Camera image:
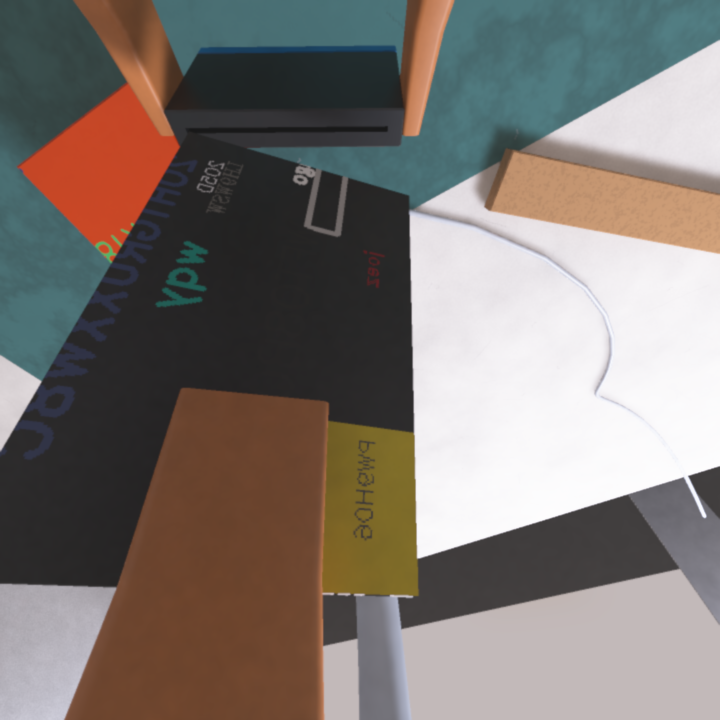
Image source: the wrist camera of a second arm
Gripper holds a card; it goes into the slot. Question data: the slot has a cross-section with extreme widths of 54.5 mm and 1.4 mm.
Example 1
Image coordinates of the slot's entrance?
(286, 129)
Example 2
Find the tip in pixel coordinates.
(306, 166)
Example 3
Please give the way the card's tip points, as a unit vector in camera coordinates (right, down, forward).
[0.06, -0.87, 0.48]
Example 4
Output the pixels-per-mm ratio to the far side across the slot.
3.9
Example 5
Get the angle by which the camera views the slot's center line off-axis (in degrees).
28
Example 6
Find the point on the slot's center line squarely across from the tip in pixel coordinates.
(279, 164)
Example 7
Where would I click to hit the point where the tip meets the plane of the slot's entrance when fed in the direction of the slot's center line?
(311, 132)
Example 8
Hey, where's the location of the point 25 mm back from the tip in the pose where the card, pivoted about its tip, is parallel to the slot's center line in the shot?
(296, 236)
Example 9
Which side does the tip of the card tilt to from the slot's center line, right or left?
Right
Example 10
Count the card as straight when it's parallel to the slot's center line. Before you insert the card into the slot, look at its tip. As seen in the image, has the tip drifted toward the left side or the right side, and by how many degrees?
The right side, 3 degrees
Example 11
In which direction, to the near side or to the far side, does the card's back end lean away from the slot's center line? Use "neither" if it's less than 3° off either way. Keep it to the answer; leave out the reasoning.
neither
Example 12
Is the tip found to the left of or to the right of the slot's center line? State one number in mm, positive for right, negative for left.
6
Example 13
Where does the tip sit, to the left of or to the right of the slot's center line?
Right
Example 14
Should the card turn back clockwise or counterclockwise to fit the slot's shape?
counterclockwise
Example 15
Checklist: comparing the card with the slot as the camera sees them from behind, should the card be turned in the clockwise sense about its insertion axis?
No
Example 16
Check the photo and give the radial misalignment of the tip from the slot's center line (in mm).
7
